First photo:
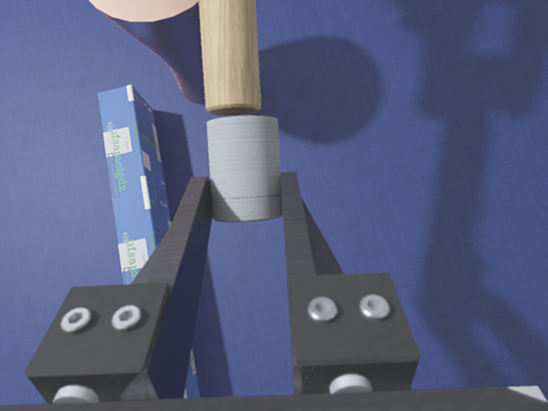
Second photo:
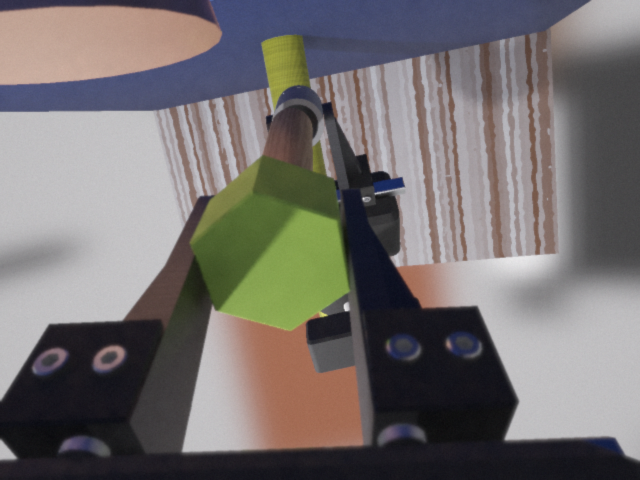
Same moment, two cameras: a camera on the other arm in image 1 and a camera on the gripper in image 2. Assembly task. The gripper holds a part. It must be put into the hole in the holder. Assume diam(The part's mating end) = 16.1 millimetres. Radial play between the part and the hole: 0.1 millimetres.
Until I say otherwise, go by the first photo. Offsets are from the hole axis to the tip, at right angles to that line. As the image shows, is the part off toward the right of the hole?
No
